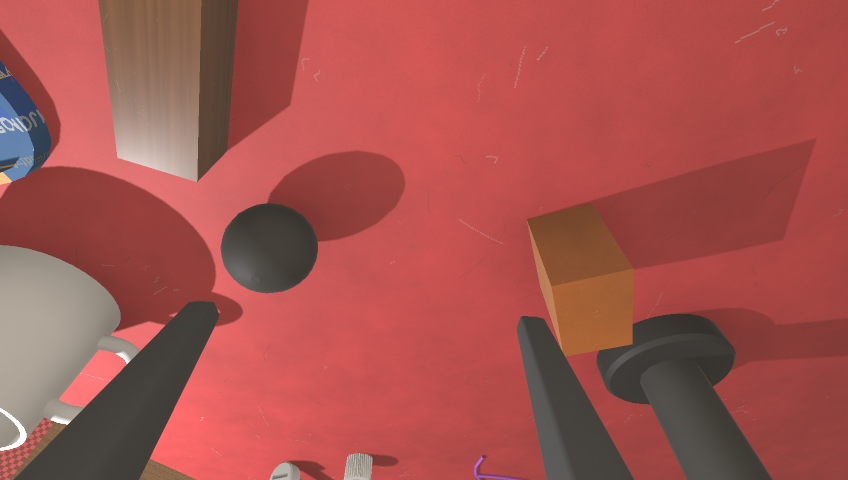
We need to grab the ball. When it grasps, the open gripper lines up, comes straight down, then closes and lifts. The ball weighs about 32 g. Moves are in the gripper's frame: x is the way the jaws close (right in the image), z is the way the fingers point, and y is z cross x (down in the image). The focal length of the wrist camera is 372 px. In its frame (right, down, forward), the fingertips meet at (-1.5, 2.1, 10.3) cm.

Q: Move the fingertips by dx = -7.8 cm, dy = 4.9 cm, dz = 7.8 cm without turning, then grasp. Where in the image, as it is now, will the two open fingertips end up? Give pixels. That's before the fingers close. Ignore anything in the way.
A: (156, 249) and (320, 258)

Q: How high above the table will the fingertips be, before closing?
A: 2.9 cm

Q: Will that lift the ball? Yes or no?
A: Yes

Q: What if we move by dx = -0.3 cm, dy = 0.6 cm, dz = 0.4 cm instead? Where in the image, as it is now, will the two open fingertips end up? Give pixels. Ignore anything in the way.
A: (219, 313) and (503, 326)

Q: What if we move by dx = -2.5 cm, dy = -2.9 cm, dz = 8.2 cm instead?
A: (222, 98) and (432, 112)

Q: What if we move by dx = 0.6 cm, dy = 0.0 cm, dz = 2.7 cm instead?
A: (272, 247) and (521, 260)

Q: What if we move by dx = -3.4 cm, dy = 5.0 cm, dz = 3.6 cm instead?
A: (206, 319) and (400, 328)
